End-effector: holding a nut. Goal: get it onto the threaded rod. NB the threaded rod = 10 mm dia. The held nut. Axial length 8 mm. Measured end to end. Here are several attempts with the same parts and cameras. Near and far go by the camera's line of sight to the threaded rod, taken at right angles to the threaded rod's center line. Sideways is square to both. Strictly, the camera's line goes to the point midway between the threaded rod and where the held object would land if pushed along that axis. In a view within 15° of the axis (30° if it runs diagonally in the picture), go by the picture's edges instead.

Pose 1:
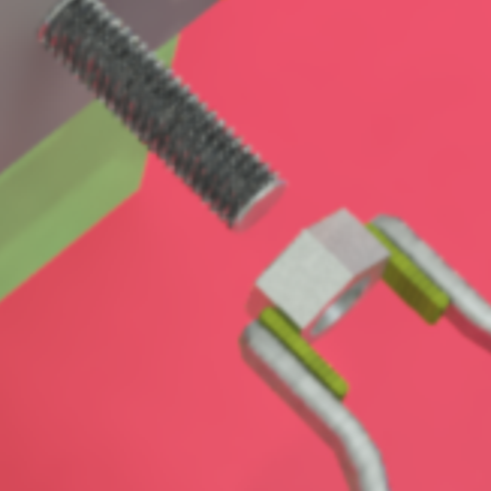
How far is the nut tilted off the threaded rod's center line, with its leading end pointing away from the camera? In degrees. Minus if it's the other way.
0

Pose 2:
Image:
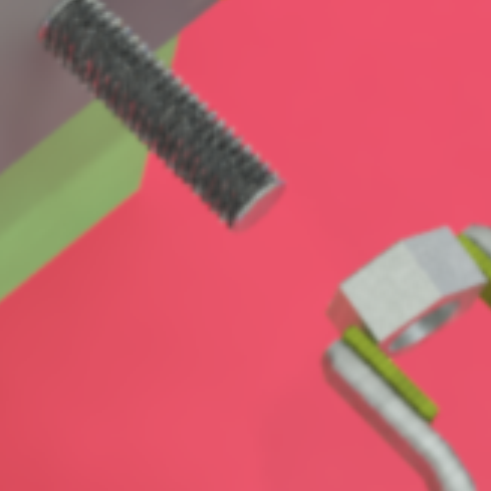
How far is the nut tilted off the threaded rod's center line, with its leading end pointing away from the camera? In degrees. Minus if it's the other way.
+3

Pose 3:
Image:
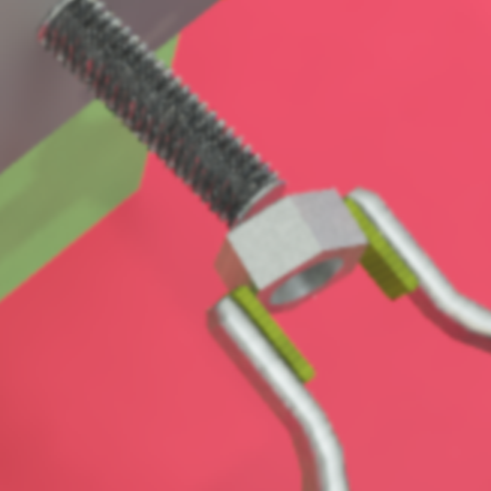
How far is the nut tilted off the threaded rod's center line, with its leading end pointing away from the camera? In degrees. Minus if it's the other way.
+5

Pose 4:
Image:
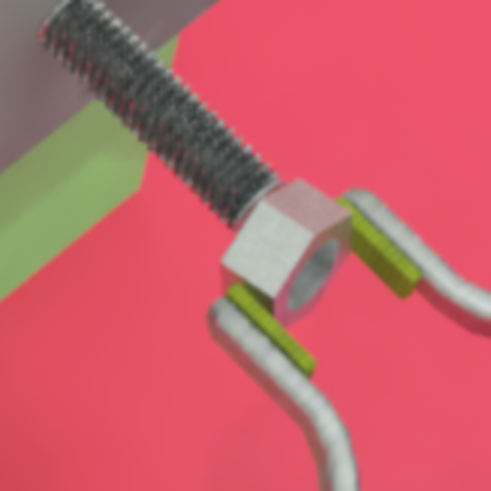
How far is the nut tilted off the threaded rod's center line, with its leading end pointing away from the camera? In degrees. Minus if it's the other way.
+7

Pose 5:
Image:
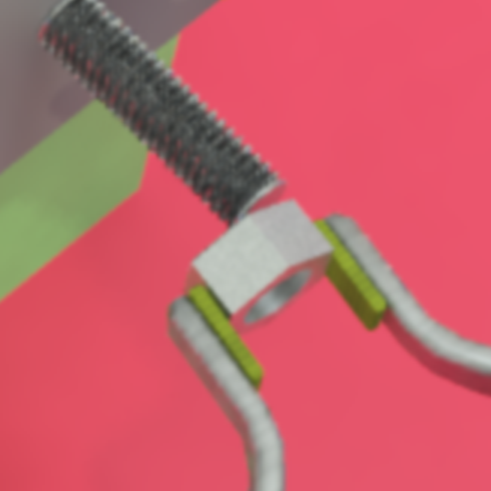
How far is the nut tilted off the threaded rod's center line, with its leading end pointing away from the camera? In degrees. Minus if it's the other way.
+3
